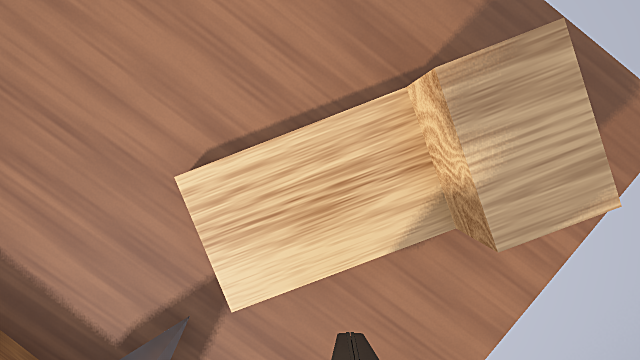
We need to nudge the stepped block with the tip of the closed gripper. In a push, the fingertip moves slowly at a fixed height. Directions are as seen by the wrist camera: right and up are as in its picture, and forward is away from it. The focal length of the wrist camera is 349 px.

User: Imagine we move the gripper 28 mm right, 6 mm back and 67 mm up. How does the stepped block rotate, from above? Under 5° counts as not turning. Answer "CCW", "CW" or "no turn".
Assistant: no turn

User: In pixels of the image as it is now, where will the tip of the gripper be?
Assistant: (448, 114)

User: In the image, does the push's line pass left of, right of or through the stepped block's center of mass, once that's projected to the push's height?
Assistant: Through it

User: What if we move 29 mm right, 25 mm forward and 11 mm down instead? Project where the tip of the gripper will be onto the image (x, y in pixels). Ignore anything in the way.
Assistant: (420, 336)
